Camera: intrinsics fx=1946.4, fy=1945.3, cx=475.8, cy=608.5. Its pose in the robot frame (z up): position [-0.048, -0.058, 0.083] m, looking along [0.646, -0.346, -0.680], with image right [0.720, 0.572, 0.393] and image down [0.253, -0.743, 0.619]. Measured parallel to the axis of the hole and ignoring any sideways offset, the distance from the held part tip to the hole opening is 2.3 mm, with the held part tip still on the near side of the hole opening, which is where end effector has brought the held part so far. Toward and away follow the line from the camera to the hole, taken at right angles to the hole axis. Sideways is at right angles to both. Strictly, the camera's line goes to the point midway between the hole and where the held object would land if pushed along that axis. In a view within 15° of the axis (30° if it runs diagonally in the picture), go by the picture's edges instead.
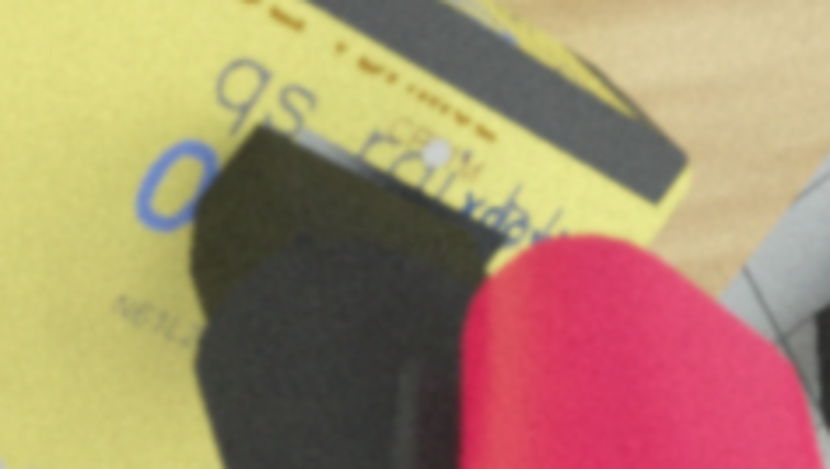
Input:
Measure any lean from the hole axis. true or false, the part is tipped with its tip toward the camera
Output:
true

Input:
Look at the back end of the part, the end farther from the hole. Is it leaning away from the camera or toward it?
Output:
Away

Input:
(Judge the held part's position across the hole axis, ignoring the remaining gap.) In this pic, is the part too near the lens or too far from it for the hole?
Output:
Too near

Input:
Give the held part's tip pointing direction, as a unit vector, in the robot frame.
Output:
[0.00, 0.17, -0.99]
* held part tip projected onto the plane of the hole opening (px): [303, 224]

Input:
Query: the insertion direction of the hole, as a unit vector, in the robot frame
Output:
[0.00, 0.00, -1.00]

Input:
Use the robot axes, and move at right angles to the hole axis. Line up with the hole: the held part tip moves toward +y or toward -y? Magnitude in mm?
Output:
0 mm

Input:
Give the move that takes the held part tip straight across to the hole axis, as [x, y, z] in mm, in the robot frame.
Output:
[5.6, -0.2, 0.0]
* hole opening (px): [362, 256]

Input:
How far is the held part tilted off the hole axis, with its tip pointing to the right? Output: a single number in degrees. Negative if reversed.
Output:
+9

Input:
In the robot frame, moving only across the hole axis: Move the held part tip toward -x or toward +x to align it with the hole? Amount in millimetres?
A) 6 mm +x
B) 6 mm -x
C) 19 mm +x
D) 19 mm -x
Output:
A
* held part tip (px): [314, 240]
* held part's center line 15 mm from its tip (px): [371, 385]
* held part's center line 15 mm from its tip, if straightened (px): [394, 356]
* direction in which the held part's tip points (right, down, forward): [-0.29, -0.73, 0.61]
